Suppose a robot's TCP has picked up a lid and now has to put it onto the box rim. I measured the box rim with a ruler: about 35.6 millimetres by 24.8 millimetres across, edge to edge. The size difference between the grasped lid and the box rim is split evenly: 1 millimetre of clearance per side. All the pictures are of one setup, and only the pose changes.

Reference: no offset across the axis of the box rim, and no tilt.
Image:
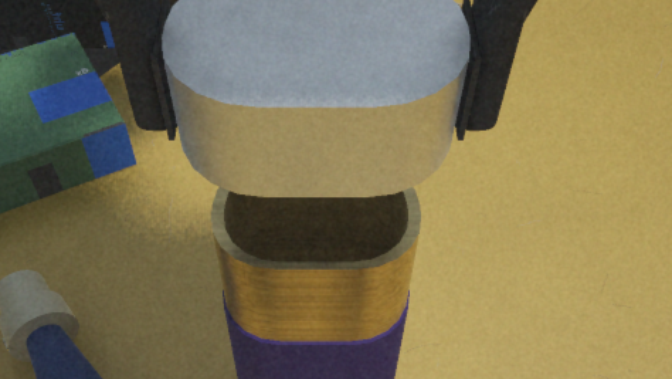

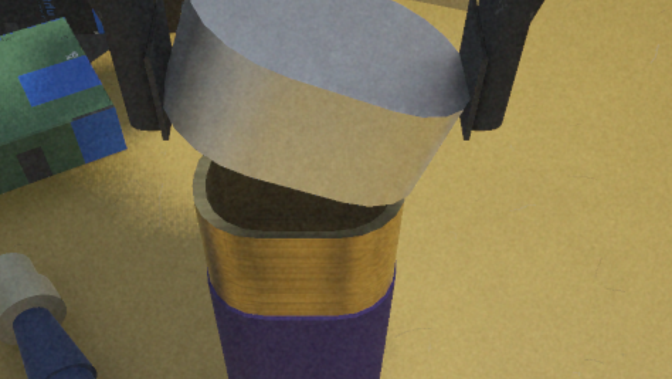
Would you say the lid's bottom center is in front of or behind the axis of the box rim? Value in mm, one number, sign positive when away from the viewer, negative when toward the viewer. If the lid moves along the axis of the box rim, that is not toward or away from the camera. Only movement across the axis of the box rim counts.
-3.0
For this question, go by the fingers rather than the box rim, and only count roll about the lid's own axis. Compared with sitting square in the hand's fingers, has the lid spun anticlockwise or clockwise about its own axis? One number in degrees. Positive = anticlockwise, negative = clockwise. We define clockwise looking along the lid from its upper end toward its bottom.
+1
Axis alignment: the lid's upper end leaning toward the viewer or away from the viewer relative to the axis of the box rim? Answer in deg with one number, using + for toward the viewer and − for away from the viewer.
-6
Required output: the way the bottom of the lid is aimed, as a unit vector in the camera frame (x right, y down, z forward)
[-0.36, 0.61, 0.71]

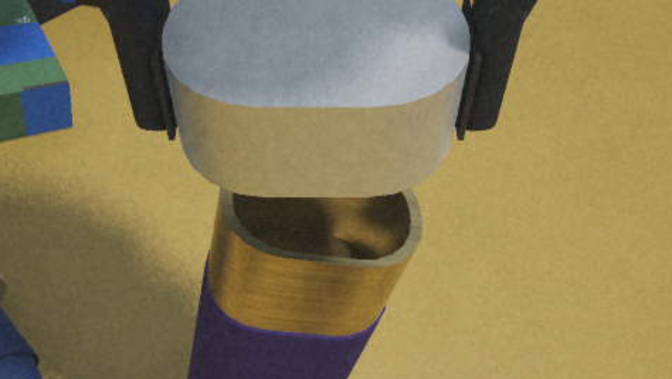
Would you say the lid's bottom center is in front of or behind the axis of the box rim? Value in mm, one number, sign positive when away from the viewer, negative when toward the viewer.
-2.5
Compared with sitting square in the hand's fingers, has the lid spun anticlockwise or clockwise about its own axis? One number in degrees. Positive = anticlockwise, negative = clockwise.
0
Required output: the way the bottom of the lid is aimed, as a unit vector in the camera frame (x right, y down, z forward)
[0.00, 0.56, 0.83]

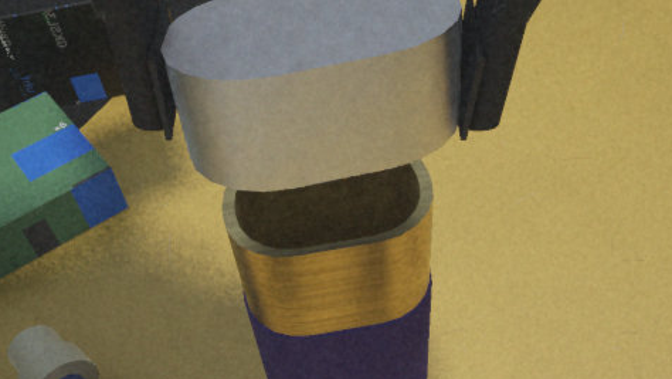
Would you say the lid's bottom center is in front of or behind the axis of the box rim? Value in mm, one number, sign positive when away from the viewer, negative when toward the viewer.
-2.8
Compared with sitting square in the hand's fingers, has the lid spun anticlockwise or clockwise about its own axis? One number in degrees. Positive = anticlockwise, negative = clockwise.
+11
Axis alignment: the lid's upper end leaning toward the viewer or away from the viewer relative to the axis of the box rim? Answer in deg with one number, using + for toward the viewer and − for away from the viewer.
-10
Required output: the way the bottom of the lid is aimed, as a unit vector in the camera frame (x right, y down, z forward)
[0.12, 0.73, 0.68]
